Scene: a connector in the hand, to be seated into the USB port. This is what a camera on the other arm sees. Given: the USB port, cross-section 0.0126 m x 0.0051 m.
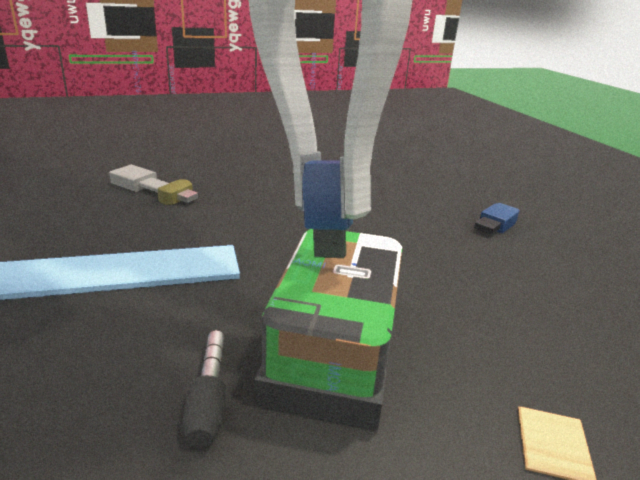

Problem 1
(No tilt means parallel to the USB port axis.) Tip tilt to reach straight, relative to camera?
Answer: 12° away from the camera.
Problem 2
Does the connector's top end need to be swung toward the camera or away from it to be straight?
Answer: The top end needs to be swung toward the camera.
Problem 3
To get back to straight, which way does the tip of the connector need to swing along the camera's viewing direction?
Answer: Away from the camera
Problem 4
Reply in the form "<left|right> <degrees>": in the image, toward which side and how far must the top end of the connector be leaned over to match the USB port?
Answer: right 7
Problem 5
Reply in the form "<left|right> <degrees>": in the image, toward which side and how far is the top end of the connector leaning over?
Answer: left 7
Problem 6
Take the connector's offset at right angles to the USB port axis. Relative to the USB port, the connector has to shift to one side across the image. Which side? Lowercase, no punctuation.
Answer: right
